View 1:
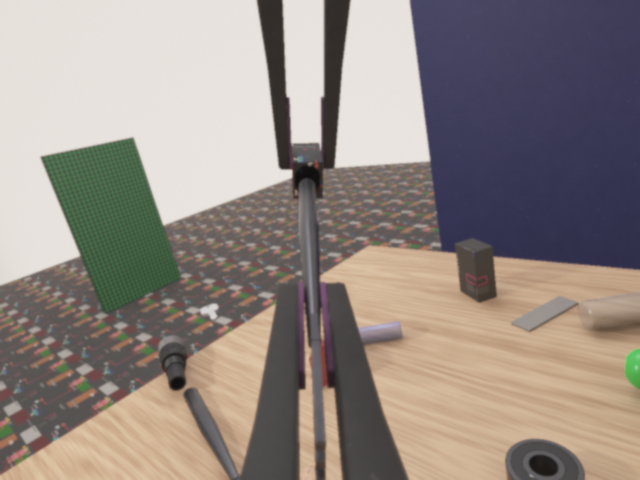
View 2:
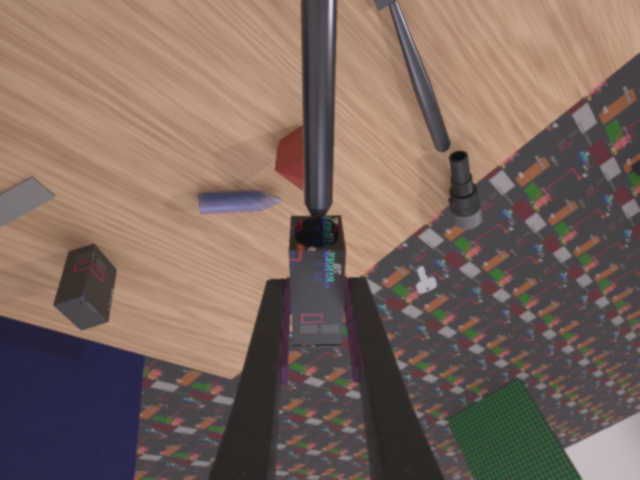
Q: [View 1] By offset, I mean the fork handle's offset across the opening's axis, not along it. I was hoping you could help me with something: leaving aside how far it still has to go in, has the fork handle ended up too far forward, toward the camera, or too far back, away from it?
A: back
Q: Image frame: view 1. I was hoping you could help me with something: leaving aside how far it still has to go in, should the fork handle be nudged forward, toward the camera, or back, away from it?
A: forward
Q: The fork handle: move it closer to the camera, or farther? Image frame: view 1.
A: Closer
